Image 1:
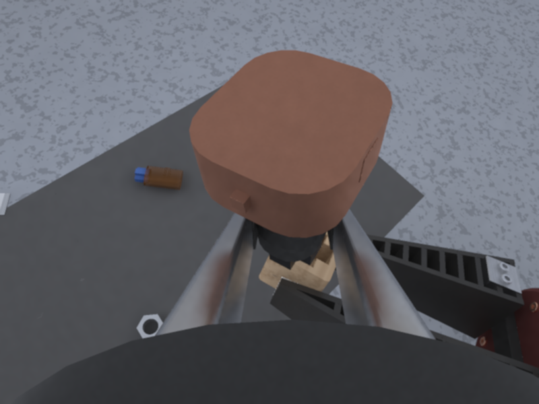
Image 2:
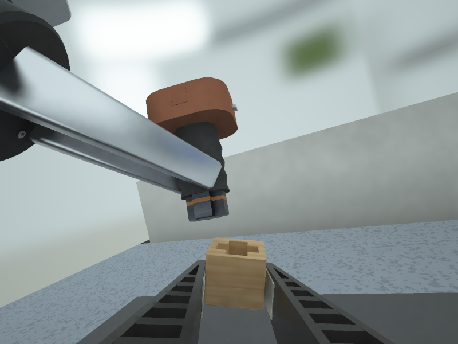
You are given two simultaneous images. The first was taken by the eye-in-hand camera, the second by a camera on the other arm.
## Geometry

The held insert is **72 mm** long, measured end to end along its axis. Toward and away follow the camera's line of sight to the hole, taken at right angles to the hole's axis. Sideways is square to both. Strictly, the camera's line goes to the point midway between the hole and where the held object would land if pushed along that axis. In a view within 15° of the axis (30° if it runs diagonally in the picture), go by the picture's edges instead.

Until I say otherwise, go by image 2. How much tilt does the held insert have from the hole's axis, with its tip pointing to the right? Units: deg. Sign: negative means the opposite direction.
13
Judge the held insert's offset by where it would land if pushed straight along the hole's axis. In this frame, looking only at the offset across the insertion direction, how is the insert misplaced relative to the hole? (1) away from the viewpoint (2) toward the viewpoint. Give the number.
1
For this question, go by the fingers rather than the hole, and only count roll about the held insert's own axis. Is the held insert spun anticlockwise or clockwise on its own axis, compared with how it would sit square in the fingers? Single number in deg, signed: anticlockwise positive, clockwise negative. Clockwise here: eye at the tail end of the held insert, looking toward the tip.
-30
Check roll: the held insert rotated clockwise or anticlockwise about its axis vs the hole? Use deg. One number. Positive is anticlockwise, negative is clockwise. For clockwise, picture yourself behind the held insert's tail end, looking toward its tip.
-6
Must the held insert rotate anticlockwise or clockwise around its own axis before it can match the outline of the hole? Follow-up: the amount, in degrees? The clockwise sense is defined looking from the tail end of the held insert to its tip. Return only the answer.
6° anticlockwise
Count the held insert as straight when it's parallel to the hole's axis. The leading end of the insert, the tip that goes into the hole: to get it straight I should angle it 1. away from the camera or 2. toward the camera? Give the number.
1
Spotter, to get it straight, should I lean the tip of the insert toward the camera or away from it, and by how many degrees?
Away from the camera, 15°
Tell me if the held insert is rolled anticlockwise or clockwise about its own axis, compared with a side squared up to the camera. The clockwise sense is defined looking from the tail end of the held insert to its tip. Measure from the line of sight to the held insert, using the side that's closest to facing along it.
Clockwise
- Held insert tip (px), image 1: (293, 245)
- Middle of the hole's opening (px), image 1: (310, 244)
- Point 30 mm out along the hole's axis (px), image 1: (336, 201)
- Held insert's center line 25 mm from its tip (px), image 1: (292, 211)
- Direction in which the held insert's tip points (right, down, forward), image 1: [0.04, 0.59, 0.81]
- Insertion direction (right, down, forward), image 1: [-0.28, 0.67, 0.69]
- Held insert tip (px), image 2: (209, 218)
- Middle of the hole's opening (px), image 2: (237, 247)
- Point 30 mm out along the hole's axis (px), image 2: (240, 190)
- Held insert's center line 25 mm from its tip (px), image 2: (202, 175)
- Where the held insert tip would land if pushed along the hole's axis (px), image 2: (208, 240)
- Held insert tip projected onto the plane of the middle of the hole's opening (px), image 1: (283, 262)
